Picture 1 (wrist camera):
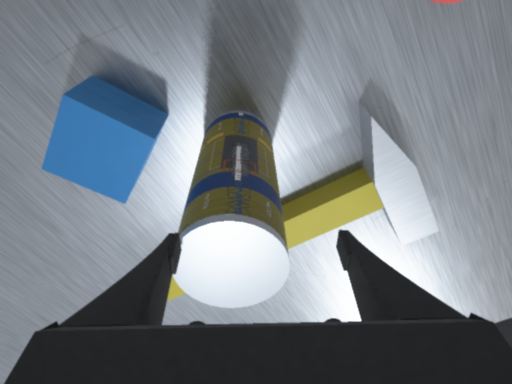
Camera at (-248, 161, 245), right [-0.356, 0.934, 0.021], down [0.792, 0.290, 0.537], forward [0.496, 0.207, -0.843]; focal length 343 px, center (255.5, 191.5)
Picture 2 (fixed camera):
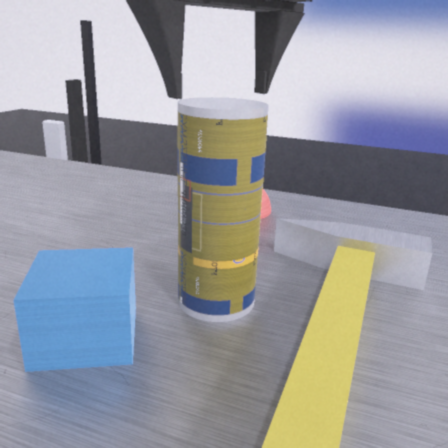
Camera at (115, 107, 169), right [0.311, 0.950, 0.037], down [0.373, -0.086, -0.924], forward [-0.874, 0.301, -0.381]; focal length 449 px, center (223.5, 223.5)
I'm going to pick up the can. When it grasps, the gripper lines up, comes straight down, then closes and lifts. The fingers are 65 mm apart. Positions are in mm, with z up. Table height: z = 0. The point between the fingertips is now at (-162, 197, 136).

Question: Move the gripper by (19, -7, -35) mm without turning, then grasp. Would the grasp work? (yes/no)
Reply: yes

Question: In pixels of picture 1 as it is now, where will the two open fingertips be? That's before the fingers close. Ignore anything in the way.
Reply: (170, 219) and (294, 217)

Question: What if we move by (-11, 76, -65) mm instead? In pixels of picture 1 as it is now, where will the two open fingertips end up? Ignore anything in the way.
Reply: (325, 189) and (432, 188)

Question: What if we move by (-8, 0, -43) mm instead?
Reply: (198, 174) and (326, 172)

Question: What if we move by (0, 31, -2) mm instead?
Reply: (251, 256) and (398, 253)

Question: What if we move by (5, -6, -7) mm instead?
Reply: (167, 234) and (317, 232)

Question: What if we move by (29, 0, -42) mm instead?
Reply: (180, 229) and (296, 227)

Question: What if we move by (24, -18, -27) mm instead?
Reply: (142, 230) and (270, 227)

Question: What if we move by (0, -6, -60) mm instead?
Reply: (187, 167) and (303, 165)

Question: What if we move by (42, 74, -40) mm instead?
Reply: (292, 278) and (396, 276)
